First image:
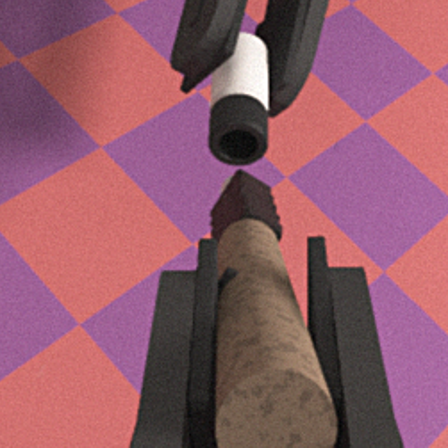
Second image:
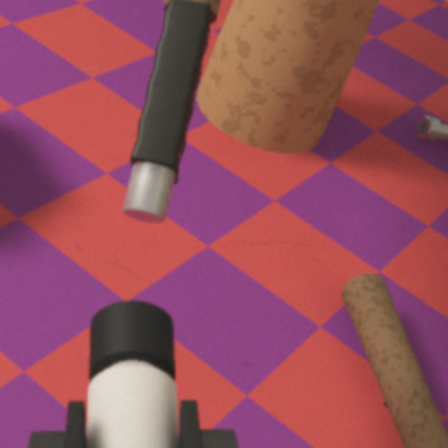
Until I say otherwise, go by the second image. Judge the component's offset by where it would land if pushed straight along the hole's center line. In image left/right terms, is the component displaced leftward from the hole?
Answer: No
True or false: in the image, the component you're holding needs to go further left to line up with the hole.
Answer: True
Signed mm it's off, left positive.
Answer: -1.5 mm
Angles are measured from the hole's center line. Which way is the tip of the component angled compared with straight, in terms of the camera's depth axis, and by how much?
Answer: Away from the camera, 27°
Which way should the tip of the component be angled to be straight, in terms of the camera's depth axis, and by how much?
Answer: Toward the camera, 27°
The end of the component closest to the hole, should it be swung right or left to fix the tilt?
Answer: It should be swung right.
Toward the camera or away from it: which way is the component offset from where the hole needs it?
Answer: Toward
